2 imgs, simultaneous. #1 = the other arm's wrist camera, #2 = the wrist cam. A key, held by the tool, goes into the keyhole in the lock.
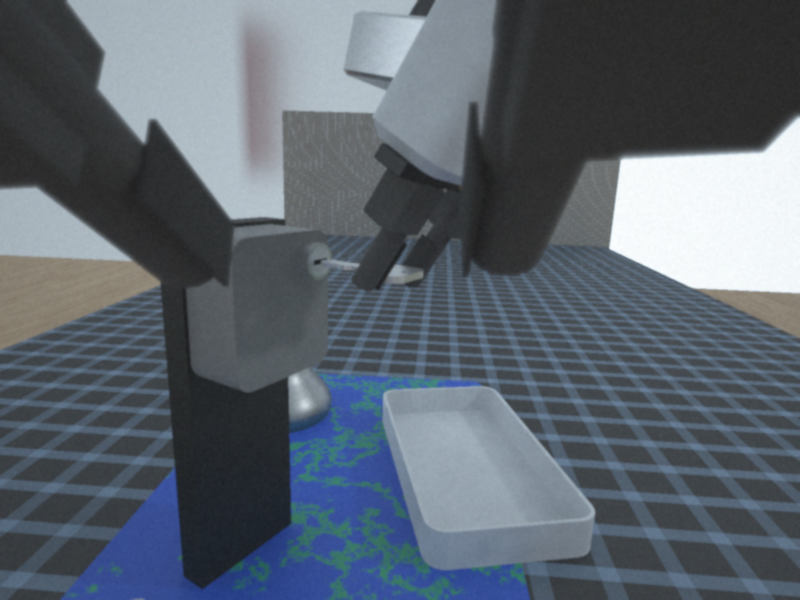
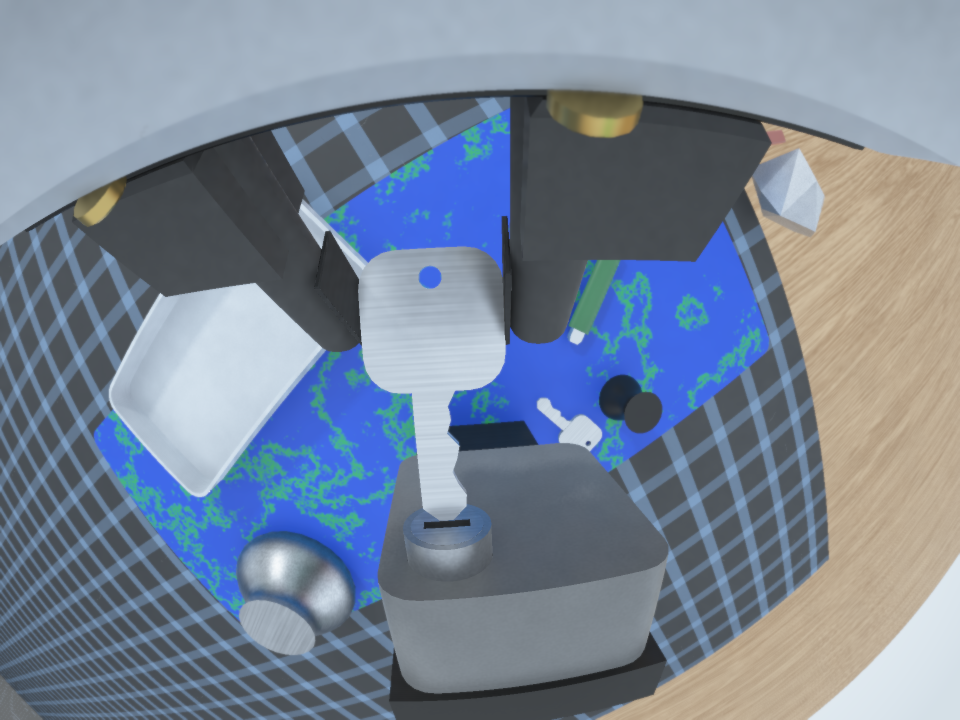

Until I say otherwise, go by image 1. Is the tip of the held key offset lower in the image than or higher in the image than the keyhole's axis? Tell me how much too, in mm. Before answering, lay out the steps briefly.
Leading end at [322, 262], keyhole at [320, 261]
Gap along the axis ≈ 1.5 mm
Pushed straight in, it lands at [320, 262]
Its miss has a component of 0.5 px toward the bottom of the picture
Scale that way ≈ 2.05 px/mm
Offset = 0.5 / 2.05 = 0.2 mm
Answer: 0.2 mm lower
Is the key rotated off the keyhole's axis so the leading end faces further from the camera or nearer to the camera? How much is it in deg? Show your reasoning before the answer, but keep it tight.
Leading end at [322, 262]
50 mm back along its center line: [409, 276]
If it were straight, that would be at [409, 276]
The difference has a component of 0.2 px nearer to the camera
At about 1.17 px/mm, that's 0.2 / 1.17 = 0.2 mm
Its back end leans asin(0.2 / 50) = 0° that way
Answer: 0 degrees
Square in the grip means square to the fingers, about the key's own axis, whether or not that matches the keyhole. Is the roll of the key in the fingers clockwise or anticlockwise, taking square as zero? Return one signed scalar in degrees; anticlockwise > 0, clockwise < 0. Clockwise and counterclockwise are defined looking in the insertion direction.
7
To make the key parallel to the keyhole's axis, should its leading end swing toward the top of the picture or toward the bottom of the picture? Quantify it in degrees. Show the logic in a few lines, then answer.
Leading end at [322, 262]
50 mm back along its center line: [409, 276]
If it were straight, that would be at [409, 276]
The difference has a component of 0.1 px toward the bottom of the picture
At about 2.29 px/mm, that's 0.1 / 2.29 = 0.0 mm
Its back end leans asin(0.0 / 50) = 0° that way
Answer: 0 degrees
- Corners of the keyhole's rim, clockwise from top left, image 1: [313, 260], [326, 257], [326, 263], [313, 265]
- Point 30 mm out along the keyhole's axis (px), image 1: [370, 269]
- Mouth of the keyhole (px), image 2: [447, 524]
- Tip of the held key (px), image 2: [446, 517]
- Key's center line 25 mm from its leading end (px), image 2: [437, 400]
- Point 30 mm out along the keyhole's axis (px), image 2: [435, 381]
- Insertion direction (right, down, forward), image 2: [0.04, 0.98, 0.19]
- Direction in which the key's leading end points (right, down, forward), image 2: [0.04, 0.98, 0.19]
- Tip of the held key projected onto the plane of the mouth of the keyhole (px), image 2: [447, 523]
